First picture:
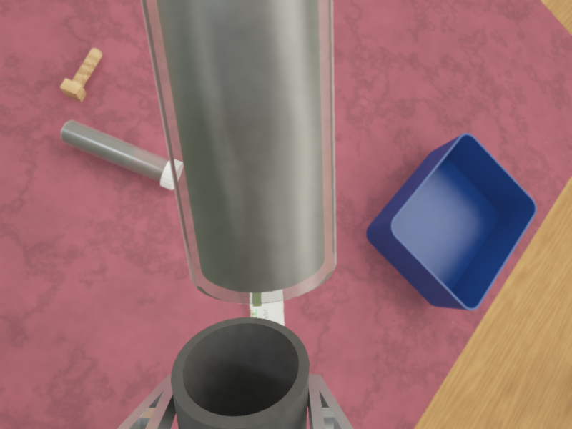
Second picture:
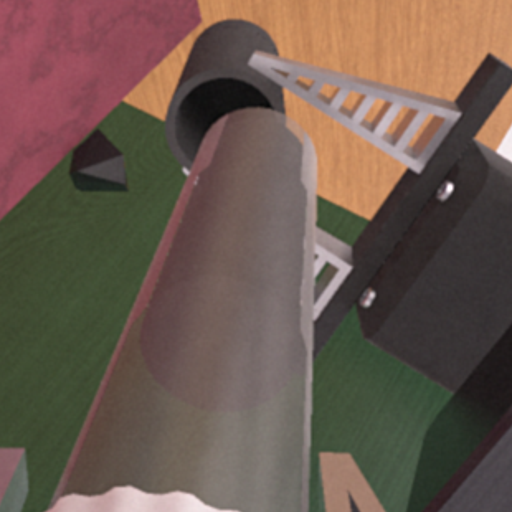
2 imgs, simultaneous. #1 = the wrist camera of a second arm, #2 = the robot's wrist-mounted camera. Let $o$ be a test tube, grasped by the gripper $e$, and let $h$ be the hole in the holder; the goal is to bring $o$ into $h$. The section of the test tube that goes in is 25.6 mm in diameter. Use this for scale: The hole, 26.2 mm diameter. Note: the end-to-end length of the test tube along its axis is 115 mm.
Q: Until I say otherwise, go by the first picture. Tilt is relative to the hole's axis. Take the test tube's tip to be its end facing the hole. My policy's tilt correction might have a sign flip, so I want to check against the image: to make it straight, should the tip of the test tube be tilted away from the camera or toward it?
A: The tip should be tilted away from the camera.
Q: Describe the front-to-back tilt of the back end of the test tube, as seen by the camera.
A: Leaning away from the camera
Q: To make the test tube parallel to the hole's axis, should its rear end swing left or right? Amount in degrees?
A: right, 4°
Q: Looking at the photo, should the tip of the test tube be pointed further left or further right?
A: It should be pointed further left.
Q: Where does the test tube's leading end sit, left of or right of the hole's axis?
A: right
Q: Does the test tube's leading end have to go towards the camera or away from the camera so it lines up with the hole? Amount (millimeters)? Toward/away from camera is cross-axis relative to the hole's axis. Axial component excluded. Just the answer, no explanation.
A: away, 6.7 mm
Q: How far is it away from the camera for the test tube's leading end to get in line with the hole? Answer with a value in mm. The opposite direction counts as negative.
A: 6.7
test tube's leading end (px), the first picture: (264, 266)
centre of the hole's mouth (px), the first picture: (241, 362)
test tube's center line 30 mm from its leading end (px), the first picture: (247, 87)
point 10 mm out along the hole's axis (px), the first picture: (240, 327)
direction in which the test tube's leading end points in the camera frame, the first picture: [0.06, 0.94, 0.33]
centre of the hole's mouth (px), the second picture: (225, 127)
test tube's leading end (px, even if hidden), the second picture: (257, 162)
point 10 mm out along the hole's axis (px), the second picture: (224, 140)
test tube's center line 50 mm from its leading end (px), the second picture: (230, 291)
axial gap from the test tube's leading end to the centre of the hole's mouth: 29.2 mm
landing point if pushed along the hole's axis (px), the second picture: (258, 120)
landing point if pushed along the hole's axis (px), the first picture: (266, 384)
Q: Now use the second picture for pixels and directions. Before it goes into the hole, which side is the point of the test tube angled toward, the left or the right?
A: It's angled toward the right.
